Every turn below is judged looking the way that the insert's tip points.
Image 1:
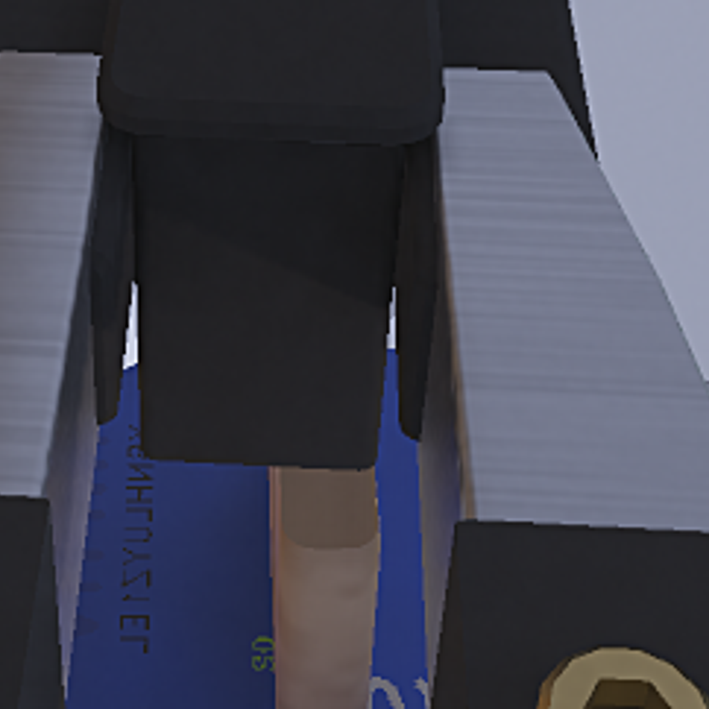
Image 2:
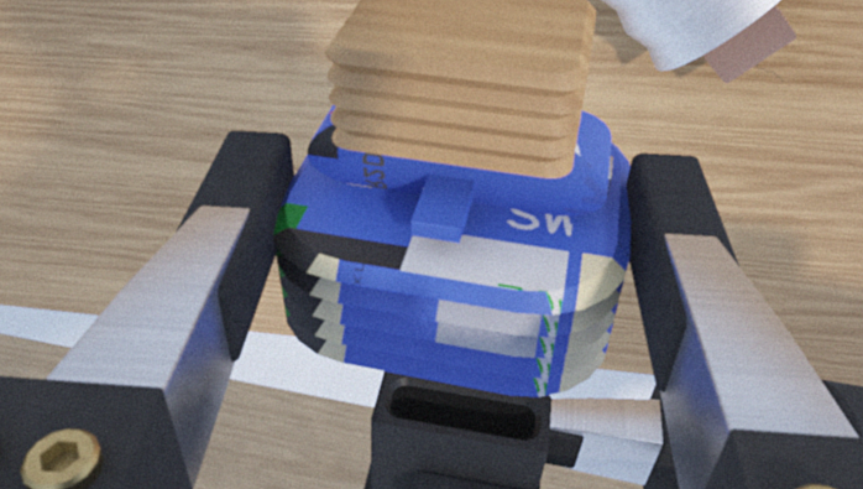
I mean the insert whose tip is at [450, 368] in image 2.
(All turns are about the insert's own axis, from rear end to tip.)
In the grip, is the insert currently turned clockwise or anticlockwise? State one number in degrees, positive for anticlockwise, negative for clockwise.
-9
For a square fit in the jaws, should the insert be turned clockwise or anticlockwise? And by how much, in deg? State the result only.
Anticlockwise, 9°
